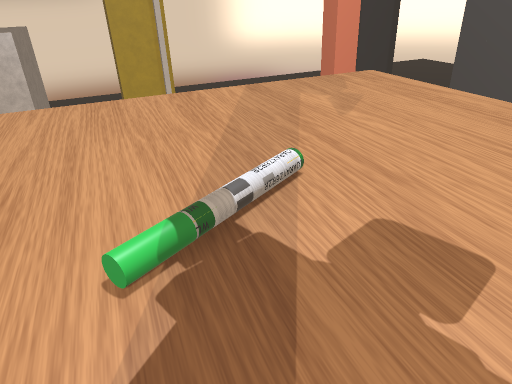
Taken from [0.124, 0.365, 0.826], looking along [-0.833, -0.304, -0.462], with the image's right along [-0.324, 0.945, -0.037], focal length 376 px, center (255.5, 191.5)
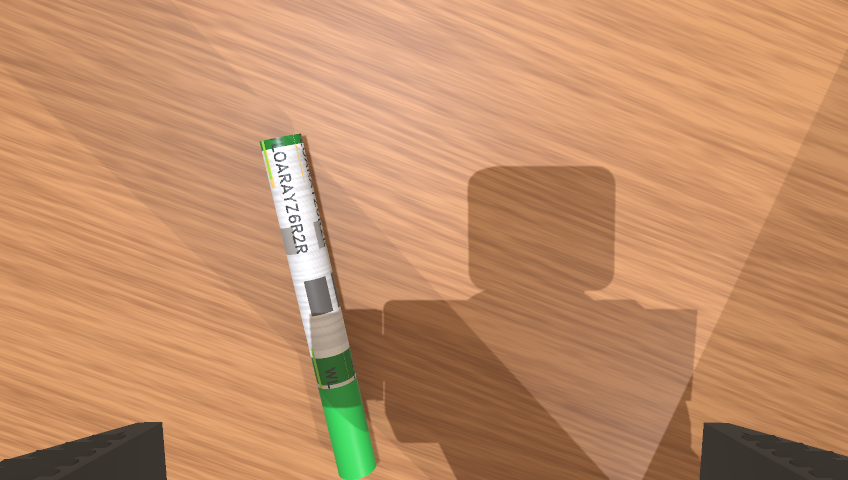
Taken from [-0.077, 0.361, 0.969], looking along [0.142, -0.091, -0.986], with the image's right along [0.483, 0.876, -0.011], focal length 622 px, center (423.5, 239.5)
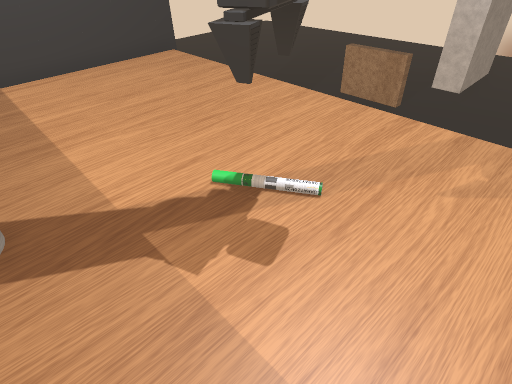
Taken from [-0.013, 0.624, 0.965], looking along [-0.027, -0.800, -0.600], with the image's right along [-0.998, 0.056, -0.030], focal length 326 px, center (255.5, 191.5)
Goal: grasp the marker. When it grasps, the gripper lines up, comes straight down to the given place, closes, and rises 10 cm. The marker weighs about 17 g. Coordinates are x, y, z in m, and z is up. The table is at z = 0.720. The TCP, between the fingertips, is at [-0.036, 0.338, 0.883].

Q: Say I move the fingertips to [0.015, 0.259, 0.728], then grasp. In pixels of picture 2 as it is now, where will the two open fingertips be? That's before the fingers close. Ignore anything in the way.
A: [229, 448] and [420, 448]

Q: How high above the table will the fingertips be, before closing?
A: 0.008 m

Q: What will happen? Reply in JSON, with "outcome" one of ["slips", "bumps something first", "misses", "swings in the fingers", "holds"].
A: {"outcome": "holds"}

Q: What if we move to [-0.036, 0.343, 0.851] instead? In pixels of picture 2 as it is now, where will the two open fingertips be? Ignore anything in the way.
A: [253, 364] and [655, 364]

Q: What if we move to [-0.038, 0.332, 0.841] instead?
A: [218, 362] and [587, 362]

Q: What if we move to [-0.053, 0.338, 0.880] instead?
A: [112, 352] and [643, 352]

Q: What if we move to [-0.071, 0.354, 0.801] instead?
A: [270, 168] and [568, 167]

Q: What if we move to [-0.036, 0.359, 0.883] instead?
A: [288, 391] and [837, 391]
